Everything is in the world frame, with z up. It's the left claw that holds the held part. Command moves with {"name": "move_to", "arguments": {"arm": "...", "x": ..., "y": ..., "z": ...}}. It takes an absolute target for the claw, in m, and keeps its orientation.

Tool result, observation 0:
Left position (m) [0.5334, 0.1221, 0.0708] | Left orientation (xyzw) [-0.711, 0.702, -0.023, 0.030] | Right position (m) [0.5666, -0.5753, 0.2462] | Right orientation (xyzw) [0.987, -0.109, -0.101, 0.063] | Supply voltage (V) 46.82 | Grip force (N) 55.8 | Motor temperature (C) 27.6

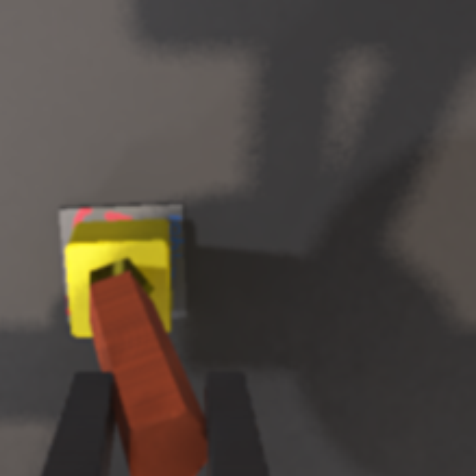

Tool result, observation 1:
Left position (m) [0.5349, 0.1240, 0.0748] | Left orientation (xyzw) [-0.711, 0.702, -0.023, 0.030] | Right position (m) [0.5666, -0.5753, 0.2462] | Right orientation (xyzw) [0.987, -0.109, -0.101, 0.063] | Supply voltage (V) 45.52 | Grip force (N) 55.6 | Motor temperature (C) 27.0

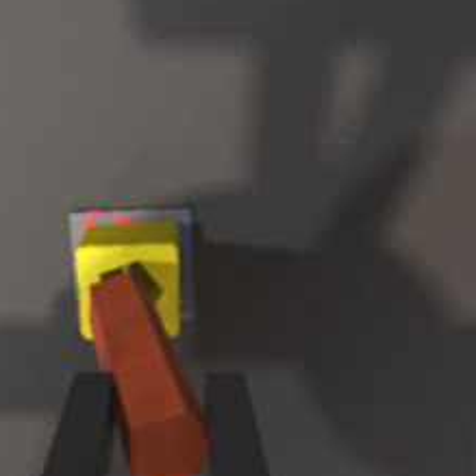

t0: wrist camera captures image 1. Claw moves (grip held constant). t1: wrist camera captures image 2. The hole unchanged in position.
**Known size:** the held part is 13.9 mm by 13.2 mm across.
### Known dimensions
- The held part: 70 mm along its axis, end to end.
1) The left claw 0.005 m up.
{"name": "move_to", "arguments": {"arm": "left", "x": 0.5349, "y": 0.1240, "z": 0.0798}}
